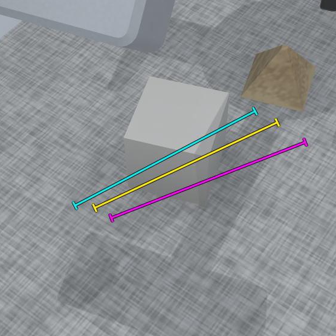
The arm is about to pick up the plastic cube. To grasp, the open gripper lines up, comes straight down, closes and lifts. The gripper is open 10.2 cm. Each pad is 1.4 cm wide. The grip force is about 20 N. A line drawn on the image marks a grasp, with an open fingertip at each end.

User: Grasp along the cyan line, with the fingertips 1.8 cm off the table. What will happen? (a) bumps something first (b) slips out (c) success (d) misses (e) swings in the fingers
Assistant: c
